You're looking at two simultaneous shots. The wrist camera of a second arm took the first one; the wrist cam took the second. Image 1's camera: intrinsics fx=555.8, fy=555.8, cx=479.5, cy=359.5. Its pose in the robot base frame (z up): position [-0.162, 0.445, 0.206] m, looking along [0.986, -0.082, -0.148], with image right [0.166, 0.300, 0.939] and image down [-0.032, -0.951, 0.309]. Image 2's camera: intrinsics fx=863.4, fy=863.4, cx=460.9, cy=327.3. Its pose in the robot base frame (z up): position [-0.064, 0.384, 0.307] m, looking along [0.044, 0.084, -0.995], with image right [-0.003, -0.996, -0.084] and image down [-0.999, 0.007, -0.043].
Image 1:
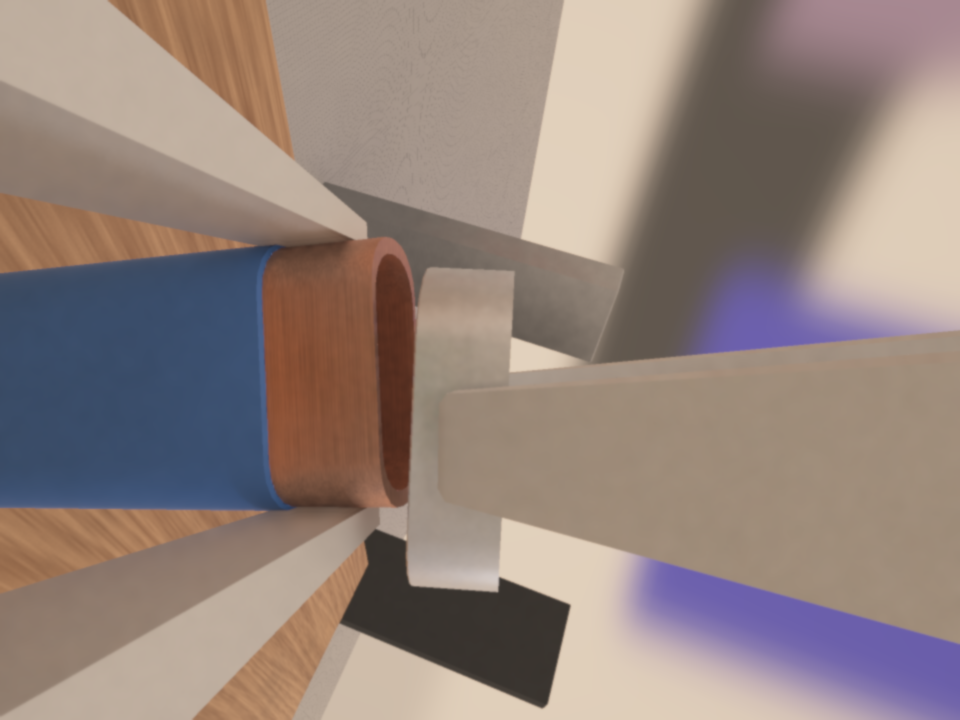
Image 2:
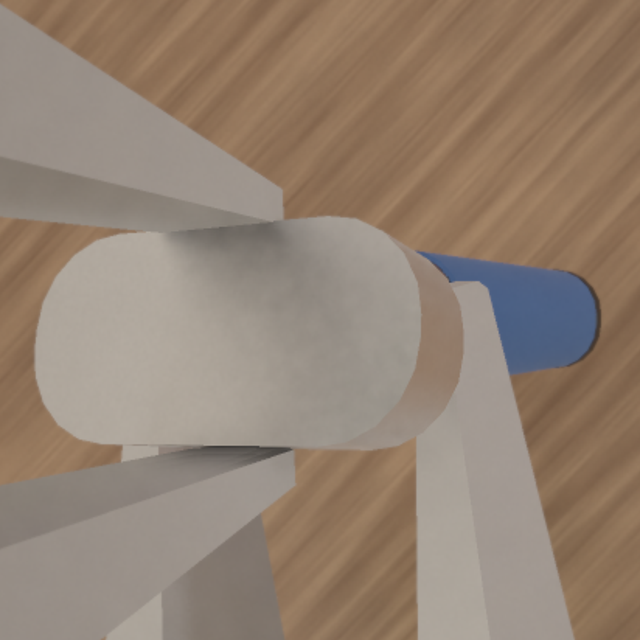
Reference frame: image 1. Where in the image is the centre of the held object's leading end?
[423, 424]

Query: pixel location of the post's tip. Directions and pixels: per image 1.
[399, 371]

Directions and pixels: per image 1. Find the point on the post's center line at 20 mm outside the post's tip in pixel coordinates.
[498, 366]

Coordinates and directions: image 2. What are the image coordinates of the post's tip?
[247, 320]

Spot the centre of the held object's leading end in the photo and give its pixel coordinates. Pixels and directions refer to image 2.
[275, 349]

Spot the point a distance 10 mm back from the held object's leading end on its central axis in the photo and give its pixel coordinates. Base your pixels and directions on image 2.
[235, 339]

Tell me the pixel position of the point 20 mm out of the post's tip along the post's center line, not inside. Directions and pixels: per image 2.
[150, 321]

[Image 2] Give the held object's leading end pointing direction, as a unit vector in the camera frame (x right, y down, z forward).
[0.33, 0.16, 0.93]

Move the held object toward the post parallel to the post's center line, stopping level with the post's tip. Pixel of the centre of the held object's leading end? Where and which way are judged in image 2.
[300, 347]

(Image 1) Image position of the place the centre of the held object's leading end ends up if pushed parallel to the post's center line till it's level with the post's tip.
[393, 425]

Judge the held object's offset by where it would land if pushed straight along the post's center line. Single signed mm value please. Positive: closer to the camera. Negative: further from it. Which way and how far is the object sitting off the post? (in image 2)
10.0

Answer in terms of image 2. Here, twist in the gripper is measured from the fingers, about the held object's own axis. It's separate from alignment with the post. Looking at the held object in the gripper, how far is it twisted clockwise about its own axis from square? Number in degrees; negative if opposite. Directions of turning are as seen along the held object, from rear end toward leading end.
0.6

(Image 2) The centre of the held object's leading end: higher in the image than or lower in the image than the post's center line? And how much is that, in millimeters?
4.5 mm lower

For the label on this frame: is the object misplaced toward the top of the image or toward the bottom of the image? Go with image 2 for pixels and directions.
Bottom

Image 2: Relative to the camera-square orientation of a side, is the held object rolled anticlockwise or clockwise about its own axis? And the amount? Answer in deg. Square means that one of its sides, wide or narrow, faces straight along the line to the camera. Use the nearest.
13.7 deg anticlockwise

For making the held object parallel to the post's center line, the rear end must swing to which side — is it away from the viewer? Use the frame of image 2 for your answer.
yes

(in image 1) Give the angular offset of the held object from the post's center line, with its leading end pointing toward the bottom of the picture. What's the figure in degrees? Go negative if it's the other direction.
-5.2

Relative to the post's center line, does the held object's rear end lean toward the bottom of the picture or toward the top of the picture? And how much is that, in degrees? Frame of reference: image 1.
5.2 deg down
